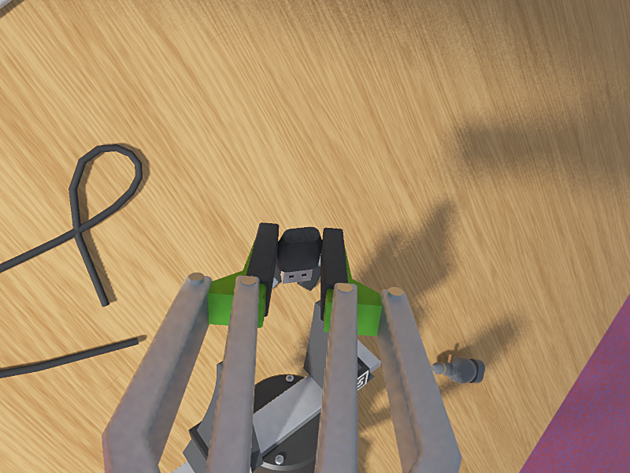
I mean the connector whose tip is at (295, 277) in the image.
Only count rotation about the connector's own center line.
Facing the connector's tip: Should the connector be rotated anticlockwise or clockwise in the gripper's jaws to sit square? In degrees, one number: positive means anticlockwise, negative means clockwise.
14.2
